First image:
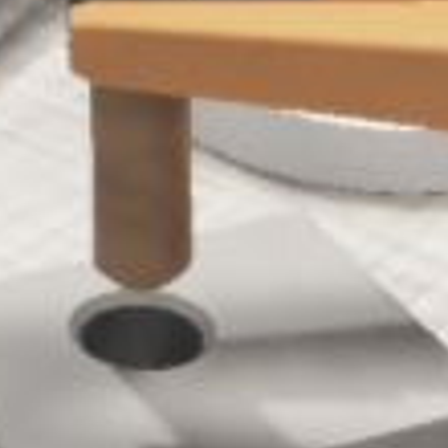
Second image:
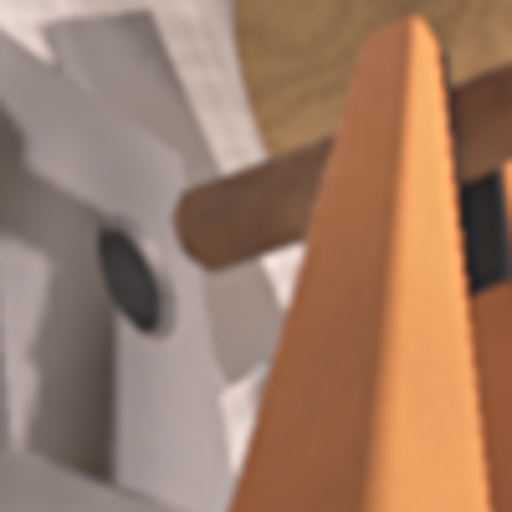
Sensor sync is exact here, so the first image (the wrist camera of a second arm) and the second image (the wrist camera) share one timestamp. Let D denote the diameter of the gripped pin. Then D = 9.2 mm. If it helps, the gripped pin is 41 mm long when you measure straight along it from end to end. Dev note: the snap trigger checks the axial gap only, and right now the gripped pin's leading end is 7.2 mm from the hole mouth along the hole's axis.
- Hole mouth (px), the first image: (142, 328)
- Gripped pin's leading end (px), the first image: (142, 275)
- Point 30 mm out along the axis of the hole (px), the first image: (162, 46)
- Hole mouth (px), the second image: (137, 276)
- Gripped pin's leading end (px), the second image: (186, 236)
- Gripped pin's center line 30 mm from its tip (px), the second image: (466, 130)
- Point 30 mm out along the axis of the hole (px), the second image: (400, 172)
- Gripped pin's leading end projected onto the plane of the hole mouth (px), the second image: (126, 259)
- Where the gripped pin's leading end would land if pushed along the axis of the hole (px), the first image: (138, 341)

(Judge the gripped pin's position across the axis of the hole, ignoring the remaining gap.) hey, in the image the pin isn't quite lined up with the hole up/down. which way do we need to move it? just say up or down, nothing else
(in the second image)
down

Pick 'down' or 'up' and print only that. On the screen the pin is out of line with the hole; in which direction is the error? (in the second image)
up

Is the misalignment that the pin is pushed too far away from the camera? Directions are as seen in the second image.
No

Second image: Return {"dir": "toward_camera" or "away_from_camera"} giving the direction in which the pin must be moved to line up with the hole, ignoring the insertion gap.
{"dir": "away_from_camera"}

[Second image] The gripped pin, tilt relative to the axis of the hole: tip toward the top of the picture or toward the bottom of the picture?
Up

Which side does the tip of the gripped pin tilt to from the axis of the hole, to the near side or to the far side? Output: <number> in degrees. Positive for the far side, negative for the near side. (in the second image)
-5

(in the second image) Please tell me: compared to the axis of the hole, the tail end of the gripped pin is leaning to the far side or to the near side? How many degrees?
Far side, 5°
